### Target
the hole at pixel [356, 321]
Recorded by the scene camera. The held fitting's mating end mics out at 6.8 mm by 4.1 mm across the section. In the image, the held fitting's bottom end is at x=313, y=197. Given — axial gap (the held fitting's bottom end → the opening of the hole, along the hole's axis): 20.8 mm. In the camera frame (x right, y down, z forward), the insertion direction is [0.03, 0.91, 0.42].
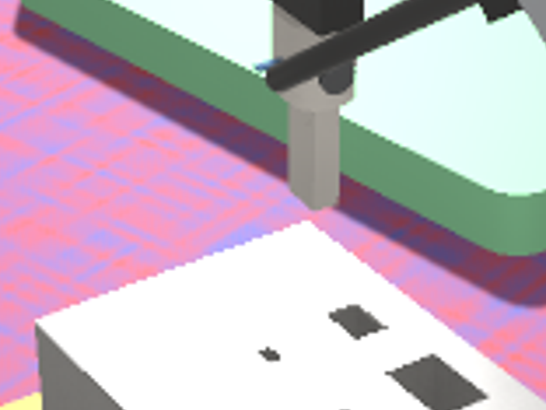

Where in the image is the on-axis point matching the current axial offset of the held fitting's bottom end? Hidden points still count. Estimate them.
x=354, y=198

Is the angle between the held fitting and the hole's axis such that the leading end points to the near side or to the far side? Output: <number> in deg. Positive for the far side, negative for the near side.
2

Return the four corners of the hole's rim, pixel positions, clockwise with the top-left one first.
x=327, y=314, x=355, y=303, x=385, y=327, x=357, y=338

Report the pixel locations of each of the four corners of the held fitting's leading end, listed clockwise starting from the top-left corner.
x=288, y=191, x=312, y=182, x=338, y=204, x=314, y=213

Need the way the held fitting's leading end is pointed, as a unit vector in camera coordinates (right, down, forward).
[0.00, 0.89, 0.46]

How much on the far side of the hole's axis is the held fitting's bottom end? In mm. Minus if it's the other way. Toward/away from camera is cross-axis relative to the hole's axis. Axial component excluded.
0

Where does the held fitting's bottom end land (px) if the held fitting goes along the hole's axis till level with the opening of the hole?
x=316, y=320

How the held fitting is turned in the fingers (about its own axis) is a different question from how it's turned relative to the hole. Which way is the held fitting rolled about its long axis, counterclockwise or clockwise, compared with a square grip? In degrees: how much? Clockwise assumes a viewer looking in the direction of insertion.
Hard to tell from this view: probably between 20 deg clockwise and 12 deg counterclockwise. A closer look or another angle would help.

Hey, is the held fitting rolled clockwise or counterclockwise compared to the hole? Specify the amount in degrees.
Hard to tell from this view: somewhere between 8 deg clockwise and 24 deg counterclockwise. I'd look again from closer, or from another side.

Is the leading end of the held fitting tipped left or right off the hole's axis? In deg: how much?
Left, 1 deg

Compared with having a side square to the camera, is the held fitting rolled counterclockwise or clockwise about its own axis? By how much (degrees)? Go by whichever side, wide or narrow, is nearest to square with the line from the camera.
Hard to tell from this view: somewhere between 10 deg counterclockwise and 42 deg counterclockwise. I'd look again from closer, or from another side.

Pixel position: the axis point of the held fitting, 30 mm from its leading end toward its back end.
x=313, y=12

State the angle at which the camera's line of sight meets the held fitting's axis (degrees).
57 deg

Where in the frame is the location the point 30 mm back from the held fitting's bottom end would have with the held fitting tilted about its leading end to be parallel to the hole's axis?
x=308, y=8

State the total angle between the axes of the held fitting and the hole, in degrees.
3 deg
